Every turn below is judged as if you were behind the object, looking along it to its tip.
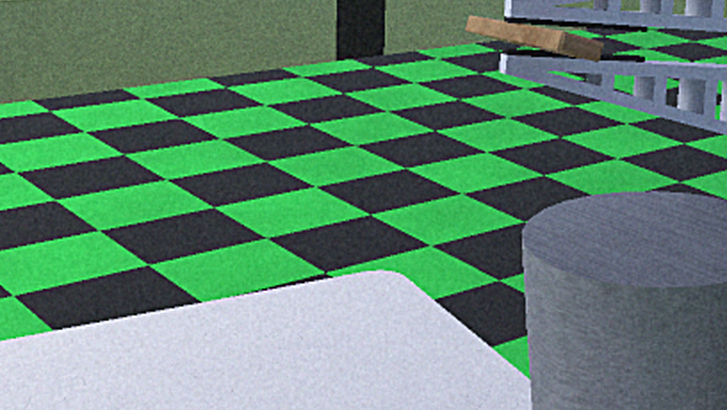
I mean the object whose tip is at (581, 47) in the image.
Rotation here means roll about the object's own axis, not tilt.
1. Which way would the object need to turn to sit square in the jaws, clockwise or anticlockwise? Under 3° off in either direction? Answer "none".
clockwise
